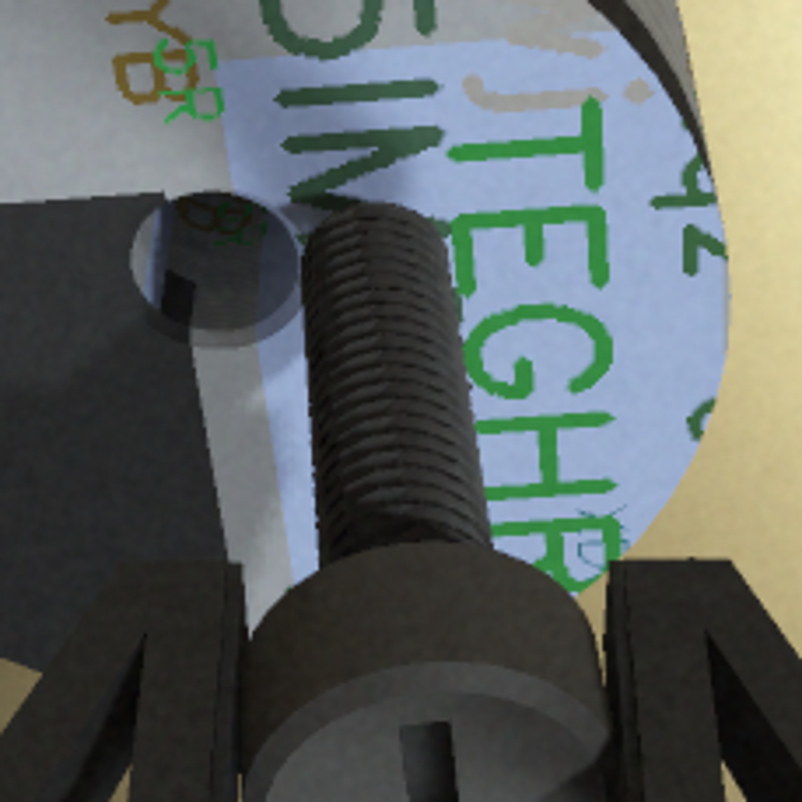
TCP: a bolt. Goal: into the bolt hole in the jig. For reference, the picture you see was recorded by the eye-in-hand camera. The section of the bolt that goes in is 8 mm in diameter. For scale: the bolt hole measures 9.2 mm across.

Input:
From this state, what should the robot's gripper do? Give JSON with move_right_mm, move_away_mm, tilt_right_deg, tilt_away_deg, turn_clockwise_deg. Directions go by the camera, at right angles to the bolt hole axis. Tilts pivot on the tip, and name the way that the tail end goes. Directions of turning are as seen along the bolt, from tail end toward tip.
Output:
{"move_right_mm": -8.5, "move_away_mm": 4.0, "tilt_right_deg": -4, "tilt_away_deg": 0, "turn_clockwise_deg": 0}
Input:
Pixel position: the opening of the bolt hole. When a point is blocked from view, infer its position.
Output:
(214, 270)
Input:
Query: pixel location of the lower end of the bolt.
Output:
(373, 261)
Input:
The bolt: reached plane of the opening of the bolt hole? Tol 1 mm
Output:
no
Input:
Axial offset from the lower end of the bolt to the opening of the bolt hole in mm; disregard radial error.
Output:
4.1 mm
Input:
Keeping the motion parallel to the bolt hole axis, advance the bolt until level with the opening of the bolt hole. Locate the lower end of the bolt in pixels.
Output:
(374, 219)
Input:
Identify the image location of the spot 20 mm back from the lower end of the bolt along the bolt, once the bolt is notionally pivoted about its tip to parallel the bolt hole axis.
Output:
(369, 501)
